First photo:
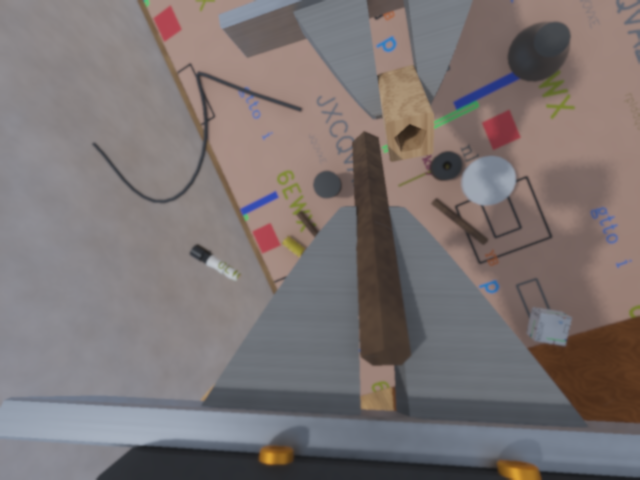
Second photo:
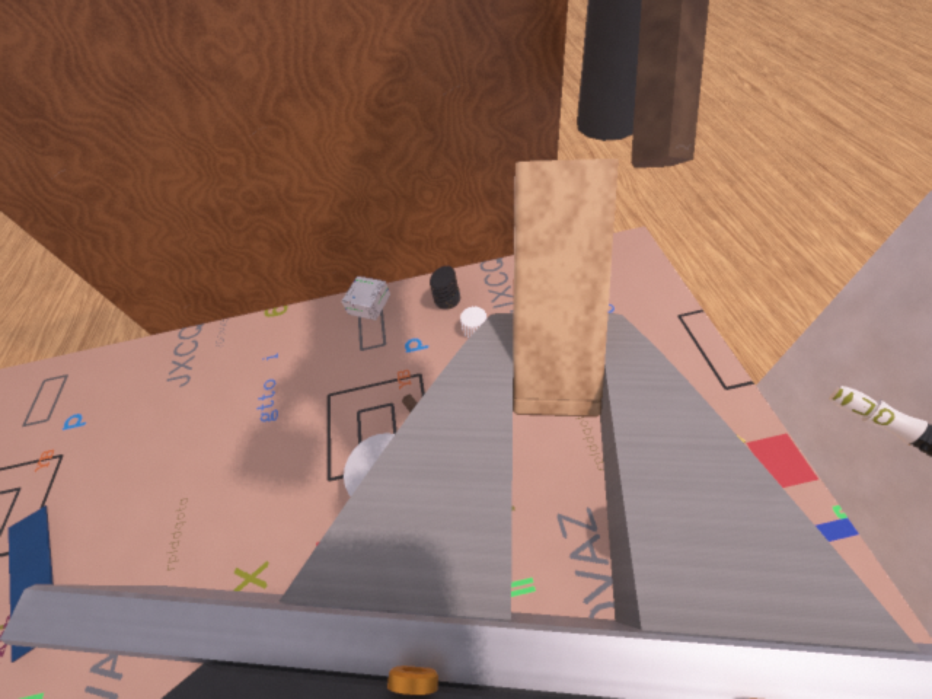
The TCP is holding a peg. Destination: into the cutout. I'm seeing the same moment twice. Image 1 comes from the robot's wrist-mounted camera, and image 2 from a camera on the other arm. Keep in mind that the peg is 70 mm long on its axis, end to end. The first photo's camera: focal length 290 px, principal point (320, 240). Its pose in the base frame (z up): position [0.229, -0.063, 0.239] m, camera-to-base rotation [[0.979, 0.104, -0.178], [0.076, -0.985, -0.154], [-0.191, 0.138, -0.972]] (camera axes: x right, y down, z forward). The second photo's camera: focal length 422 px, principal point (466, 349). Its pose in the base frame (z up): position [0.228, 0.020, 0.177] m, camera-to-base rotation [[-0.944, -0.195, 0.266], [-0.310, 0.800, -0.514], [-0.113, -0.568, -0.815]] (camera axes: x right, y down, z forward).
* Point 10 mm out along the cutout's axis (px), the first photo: (415, 156)
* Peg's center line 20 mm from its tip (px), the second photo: (671, 10)
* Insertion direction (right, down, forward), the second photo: [0.01, 0.97, 0.23]
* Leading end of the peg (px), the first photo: (365, 143)
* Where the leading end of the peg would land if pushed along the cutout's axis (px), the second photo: (658, 164)
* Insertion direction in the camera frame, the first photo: [0.05, -0.76, 0.64]
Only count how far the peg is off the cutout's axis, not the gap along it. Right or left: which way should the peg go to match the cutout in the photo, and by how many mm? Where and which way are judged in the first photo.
Right, 14.2 mm
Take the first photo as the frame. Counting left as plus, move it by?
-14.2 mm
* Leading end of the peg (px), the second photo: (659, 162)
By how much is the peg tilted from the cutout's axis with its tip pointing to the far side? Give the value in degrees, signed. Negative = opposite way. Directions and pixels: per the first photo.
0
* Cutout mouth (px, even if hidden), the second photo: (561, 169)
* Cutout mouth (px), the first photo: (410, 138)
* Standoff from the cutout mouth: 0.2 mm
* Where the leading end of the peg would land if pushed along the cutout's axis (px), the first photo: (365, 143)
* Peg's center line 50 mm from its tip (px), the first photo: (377, 266)
